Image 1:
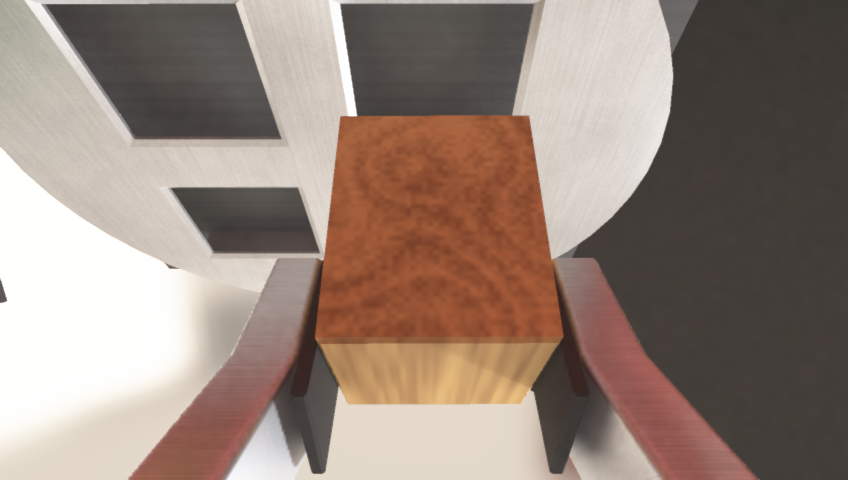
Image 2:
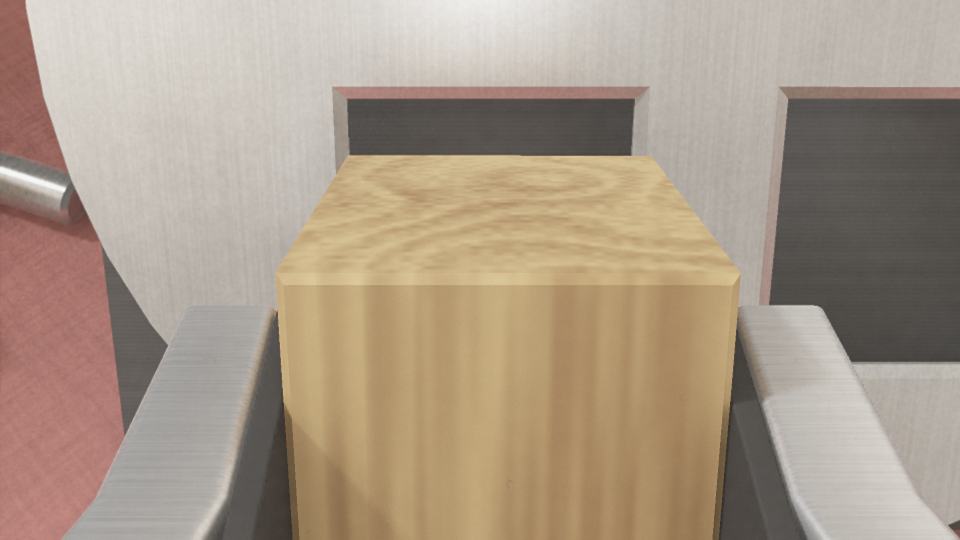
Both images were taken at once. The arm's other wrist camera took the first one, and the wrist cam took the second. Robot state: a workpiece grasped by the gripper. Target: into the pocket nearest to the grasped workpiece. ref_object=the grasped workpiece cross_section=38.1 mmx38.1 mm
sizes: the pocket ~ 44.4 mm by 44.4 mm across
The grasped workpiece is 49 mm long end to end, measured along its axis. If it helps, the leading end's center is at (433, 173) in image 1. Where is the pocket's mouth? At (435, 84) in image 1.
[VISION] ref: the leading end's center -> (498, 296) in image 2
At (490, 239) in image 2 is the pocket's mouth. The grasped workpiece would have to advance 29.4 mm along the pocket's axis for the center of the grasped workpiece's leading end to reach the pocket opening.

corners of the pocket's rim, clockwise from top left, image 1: (338, 6), (535, 6), (507, 142), (359, 142)
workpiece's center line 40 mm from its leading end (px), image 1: (436, 335)
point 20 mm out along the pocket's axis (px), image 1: (436, 140)
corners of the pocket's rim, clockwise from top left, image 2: (345, 99), (636, 99), (623, 367), (356, 367)
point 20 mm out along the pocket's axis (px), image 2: (491, 279)
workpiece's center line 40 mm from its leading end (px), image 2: (504, 438)
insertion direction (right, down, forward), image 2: [0.00, -0.31, 0.95]
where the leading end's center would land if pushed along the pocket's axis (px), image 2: (495, 234)
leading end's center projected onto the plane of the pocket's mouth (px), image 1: (432, 86)
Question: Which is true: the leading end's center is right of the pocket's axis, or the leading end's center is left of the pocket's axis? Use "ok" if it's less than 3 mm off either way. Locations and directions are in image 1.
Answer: ok
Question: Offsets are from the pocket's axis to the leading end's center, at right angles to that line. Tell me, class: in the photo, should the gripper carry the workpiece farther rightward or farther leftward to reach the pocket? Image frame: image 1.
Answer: It should carry it farther rightward.
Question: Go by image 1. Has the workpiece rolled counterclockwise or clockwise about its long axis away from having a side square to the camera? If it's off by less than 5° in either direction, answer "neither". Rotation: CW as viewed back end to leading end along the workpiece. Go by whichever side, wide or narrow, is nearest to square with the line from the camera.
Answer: neither
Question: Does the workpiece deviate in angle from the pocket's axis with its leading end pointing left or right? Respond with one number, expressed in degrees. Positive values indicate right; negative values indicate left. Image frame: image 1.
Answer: 0
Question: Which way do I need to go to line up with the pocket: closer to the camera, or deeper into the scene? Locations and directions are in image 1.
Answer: Closer to the camera.
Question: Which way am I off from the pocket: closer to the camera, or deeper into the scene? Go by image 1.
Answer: Deeper into the scene.
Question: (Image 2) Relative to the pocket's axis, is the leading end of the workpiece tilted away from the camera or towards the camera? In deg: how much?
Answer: 0°
